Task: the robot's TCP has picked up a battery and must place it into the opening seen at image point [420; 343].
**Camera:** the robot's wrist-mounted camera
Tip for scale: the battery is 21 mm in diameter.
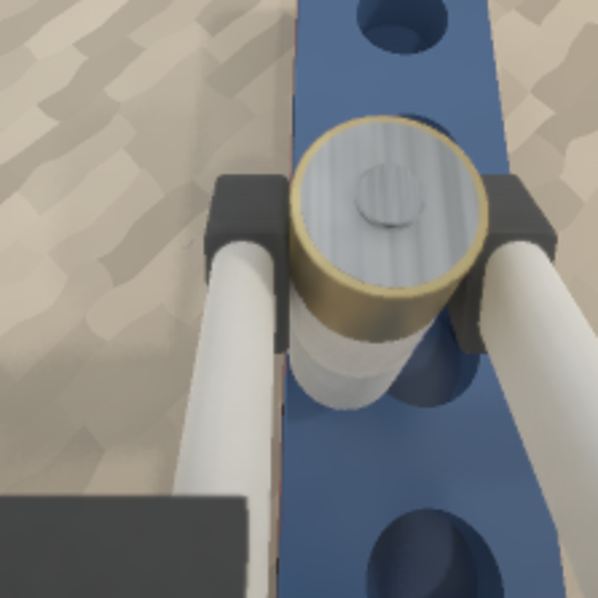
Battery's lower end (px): [343, 350]
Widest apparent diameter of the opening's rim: 127 px
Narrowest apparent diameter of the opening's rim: 114 px
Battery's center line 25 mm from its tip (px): [354, 314]

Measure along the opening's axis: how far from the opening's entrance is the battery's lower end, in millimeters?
Can't tell exactly when looking along the axis: roughly 2 to 18 mm. A side view would settle it.
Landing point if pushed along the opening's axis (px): [341, 357]

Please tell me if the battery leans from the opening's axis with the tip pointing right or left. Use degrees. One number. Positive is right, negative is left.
-1

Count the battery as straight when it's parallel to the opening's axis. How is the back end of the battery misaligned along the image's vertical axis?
Tilted up

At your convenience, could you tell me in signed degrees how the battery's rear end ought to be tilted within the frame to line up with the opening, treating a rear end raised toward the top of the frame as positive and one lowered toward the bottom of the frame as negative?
-3°

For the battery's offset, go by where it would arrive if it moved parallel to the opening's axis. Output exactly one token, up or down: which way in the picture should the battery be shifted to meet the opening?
up

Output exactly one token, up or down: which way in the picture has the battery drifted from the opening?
down
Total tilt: 3°
